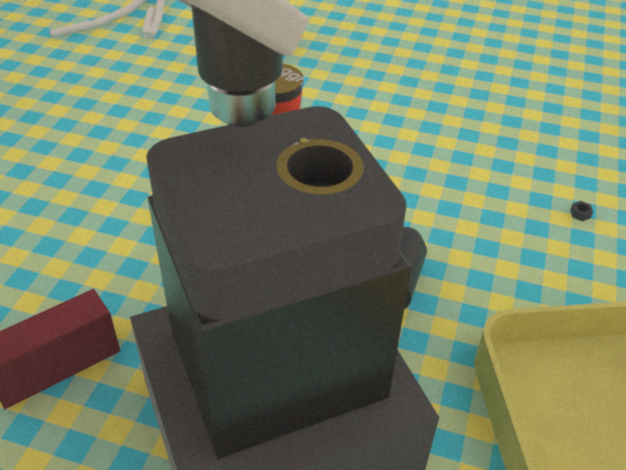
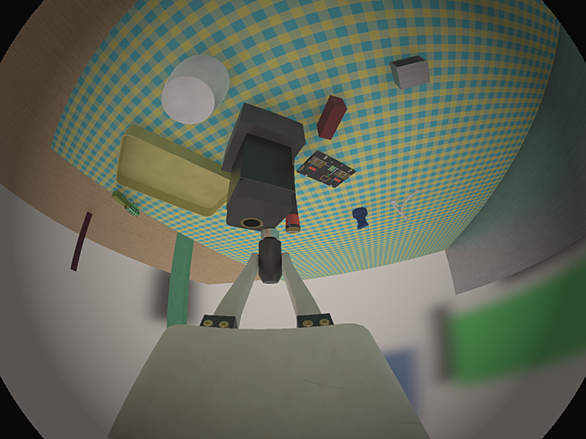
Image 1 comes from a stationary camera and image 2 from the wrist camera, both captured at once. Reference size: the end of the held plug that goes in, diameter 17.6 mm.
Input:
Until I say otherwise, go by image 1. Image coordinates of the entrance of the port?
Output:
(320, 165)

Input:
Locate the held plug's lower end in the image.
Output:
(242, 113)

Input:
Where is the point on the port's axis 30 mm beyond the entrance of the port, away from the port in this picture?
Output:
(323, 70)

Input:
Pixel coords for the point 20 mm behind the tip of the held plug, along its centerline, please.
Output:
(239, 47)

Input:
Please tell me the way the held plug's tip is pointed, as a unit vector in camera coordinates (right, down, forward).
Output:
[-0.02, 0.72, 0.70]

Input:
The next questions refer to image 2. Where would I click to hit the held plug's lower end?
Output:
(269, 229)

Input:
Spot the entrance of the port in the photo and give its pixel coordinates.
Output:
(251, 223)

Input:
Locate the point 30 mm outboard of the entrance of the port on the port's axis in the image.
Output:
(250, 249)

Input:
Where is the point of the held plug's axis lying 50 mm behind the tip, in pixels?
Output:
(270, 279)

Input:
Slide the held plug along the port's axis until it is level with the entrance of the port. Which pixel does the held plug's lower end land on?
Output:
(269, 218)

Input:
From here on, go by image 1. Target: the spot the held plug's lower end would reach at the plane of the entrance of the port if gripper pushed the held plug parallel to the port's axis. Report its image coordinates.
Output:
(244, 151)

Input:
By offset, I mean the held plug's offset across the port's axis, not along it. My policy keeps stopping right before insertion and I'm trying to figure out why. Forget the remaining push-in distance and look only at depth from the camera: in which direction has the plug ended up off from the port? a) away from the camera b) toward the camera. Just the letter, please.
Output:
a

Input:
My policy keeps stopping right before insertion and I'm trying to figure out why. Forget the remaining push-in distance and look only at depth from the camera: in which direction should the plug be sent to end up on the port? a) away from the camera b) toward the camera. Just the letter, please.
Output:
b

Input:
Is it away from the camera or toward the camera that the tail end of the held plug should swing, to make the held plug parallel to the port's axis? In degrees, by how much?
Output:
0°
